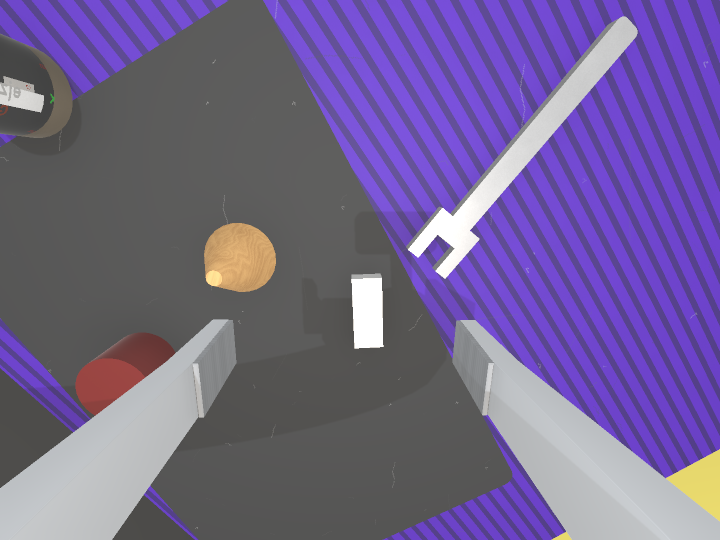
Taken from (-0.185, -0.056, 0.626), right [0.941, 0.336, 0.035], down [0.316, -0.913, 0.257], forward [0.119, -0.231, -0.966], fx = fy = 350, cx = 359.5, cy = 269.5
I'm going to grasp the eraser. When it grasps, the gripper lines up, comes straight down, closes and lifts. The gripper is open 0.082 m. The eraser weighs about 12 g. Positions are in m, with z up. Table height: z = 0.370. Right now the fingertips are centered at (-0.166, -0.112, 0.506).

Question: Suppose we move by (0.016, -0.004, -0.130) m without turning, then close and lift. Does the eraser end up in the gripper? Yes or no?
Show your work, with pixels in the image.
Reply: Open fingertips: (309, 272) and (419, 273)
Their height above the table: 0.006 m
Way in: clear.
The fingers overlap it by 0.006 m from their tips.
Width at the pads: 0.022 m
Once gripped, the pads press on it head-on.
Weight: about 12 g
Center of mass: (367, 311), 0.026 m horizontally from the middle of where it's gripped
The pads can hold that.
Answer: Yes
